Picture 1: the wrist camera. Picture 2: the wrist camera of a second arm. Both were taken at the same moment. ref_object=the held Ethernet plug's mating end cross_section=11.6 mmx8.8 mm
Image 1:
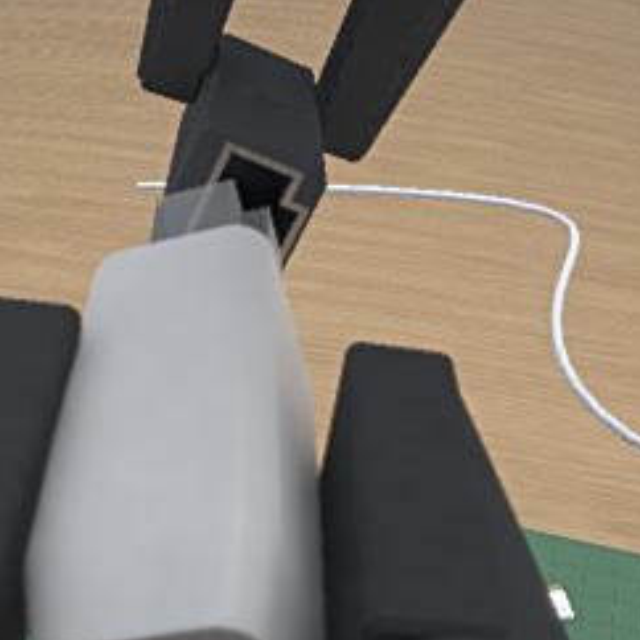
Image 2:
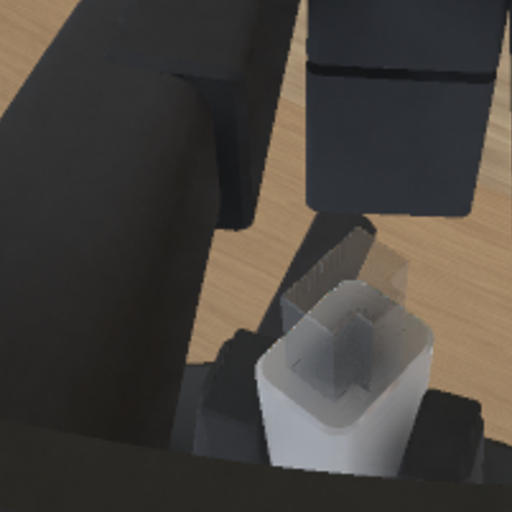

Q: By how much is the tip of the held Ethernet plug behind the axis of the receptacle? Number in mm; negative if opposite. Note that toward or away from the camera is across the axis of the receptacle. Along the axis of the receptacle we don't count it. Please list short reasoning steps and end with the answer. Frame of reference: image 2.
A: Image 2: tip at (345, 278), receptacle at (389, 149)
Image 1: tip at (213, 245), receptacle at (238, 212)
Let g be the gap along the axis, d the offset away from image 2's camera, and s the offset to the right in image 2
s ≈ -3.2 mm
In image 2 it looks 13.0 mm out along the axis: 0.66 g - 0.75 d - 0.02 s = 13.0
In image 1 it looks 3.0 mm out along the axis: 0.42 g + 0.86 d + 0.28 s = 3.0
Solving: g = 15.9 mm, d = -3.2 mm
Final answer: -3.2

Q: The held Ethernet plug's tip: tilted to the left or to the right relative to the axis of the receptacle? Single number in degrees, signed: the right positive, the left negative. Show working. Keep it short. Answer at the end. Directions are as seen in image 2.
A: Tip at (345, 278)
30 mm back along its center line: (346, 410)
If it were straight, that would be at (340, 412)
The difference has a component of 5.6 px to the right
At about 8.36 px/mm, that's 5.6 / 8.36 = 0.7 mm
Its back end leans asin(0.7 / 30) = 1° that way, so its tip points to the left
Final answer: -1

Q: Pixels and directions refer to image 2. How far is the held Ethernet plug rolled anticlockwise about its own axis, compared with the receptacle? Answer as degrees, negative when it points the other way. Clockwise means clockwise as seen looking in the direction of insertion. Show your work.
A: Across its tip, its midline runs from (311, 253) to (380, 302)
Matched to the receptacle, that would run from (300, 276) to (390, 279)
So it's rolled about 39° anticlockwise
Final answer: 39
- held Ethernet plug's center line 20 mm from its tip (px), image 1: (204, 374)
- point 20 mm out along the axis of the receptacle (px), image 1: (232, 310)
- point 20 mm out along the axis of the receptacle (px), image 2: (377, 275)
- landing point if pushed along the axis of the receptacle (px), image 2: (350, 175)
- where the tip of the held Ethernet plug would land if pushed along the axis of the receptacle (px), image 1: (221, 174)
